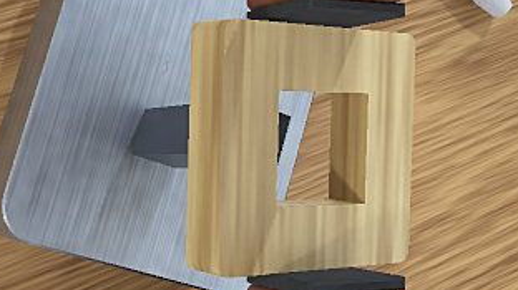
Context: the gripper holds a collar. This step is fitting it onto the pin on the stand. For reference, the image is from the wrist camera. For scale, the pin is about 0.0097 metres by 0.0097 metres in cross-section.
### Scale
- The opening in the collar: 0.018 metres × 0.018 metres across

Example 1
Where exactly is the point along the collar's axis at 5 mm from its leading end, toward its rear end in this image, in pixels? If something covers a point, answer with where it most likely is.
(306, 147)
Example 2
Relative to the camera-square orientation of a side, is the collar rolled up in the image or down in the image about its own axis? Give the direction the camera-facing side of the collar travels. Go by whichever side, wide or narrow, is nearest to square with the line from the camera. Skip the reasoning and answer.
Down
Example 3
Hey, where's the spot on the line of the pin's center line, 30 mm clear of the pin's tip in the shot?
(350, 131)
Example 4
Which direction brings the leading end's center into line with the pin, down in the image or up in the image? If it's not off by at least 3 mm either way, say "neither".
neither
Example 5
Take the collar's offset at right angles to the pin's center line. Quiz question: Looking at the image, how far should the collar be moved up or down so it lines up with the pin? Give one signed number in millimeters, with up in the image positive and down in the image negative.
+2 mm
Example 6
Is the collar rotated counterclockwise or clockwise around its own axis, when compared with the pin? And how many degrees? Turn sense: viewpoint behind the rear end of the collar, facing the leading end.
Counterclockwise, 17°
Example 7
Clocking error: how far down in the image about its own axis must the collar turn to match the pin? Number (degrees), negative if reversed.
-17
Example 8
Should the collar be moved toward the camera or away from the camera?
toward the camera
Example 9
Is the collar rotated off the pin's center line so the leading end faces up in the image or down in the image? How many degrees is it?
Up, 3°
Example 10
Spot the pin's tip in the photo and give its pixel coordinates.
(259, 134)
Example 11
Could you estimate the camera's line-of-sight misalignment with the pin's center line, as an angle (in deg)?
26°
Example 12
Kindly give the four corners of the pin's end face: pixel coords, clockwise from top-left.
(241, 98), (291, 116), (276, 170), (225, 153)
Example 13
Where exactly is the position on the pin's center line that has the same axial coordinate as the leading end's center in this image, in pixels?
(273, 134)
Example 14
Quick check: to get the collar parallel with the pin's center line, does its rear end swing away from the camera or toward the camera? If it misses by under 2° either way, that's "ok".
Toward
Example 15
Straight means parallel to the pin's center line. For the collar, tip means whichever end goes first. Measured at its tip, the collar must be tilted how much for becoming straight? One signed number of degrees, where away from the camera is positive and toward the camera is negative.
+10°
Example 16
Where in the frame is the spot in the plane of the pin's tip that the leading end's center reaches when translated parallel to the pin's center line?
(273, 146)
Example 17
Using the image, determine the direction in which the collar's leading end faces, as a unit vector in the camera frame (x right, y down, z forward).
[-0.63, -0.05, 0.78]
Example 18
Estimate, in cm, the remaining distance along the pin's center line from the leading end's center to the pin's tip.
0.5 cm
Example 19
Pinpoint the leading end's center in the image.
(287, 145)
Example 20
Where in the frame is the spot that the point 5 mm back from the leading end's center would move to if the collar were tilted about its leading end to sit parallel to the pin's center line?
(301, 145)
